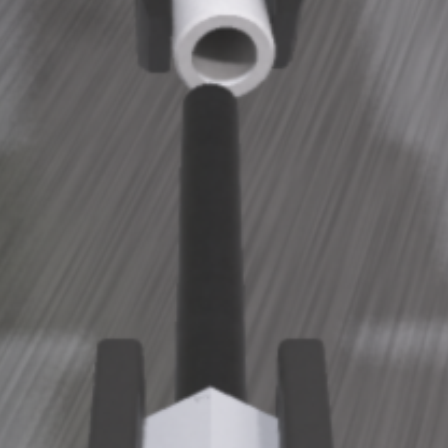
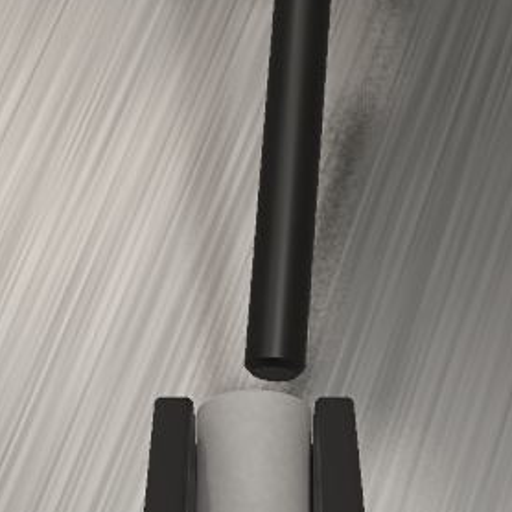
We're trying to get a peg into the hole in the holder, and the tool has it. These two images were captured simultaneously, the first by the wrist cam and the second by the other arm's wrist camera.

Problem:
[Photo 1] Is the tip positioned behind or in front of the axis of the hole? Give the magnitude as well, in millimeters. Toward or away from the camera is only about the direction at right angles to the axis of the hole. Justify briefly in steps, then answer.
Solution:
Photo 1: tip at (210, 105), hole at (224, 56)
Photo 2: tip at (274, 374), hole at (254, 410)
Let g be the gap along the axis, d the offset away from photo 1's camera, and s the offset to the right in photo 1
s ≈ -2.2 mm
In photo 1 it looks 4.5 mm out along the axis: 0.5 g + 0.87 d + 0.01 s = 4.5
In photo 2 it looks 3.3 mm out along the axis: 0.92 g - 0.38 d + 0.05 s = 3.3
Solving: g = 4.7 mm, d = 2.5 mm
Answer: behind, 2.5 mm

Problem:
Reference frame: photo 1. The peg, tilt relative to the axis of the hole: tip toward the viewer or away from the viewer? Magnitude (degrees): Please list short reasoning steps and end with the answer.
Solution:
If it were straight, the peg would be seen about 31° from end-on
It's seen about 26° from end-on
Its back end leans 31 - 26 = 5° toward the viewer, so its tip points away from the viewer
Answer: away, 5 degrees

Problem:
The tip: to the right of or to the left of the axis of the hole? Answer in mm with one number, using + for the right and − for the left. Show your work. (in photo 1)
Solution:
Tip at (210, 105), hole at (224, 56)
Gap along the axis ≈ 4.8 mm
Pushed straight in, it lands at (206, 81)
Its miss has a component of 21.7 px to the left
Scale that way ≈ 9.83 px/mm
Offset = 21.7 / 9.83 = 2.2 mm
Answer: -2.2

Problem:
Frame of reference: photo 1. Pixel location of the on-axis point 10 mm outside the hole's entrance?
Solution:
(233, 107)

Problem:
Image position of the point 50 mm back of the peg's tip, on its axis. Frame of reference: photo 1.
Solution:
(210, 388)

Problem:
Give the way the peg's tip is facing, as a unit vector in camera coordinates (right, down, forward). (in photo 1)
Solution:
[0.00, -0.59, 0.81]

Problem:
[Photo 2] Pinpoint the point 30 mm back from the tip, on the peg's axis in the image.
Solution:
(296, 82)

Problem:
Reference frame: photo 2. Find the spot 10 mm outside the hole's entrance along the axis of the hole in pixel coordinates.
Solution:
(254, 309)

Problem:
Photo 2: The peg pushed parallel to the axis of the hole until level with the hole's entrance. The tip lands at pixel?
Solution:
(274, 422)

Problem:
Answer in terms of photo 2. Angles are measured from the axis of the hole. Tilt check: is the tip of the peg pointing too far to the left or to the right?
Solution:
left

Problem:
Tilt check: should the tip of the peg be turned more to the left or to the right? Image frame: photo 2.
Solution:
right
